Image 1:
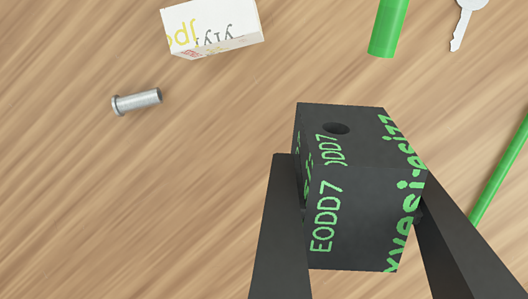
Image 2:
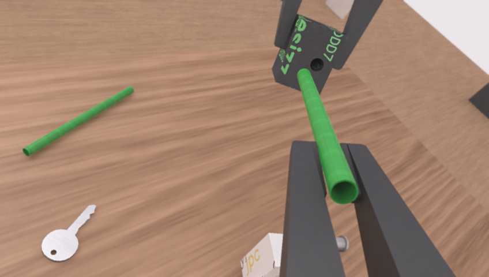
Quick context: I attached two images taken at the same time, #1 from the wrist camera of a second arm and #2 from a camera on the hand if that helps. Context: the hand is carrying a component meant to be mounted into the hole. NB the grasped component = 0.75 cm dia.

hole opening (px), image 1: (336, 128)
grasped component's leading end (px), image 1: (380, 54)
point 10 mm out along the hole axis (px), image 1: (341, 96)
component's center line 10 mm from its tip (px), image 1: (389, 18)
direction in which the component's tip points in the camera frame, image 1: [-0.13, 0.88, 0.46]
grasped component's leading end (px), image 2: (303, 75)
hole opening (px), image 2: (317, 64)
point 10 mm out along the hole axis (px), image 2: (320, 68)
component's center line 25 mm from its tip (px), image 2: (308, 87)
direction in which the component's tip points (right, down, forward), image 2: [0.07, -0.40, 0.91]
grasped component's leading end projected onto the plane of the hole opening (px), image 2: (298, 66)
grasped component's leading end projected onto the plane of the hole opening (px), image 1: (365, 123)
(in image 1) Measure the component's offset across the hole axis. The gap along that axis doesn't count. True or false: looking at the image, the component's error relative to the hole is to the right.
True
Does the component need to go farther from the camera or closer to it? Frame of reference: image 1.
Closer to the camera, by 7.6 mm.
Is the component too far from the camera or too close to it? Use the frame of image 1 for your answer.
Too far from the camera, by 7.6 mm.
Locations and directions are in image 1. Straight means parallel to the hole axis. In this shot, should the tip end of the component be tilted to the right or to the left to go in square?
It should be tilted to the right.
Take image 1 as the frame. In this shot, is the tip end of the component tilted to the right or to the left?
It's tilted to the left.
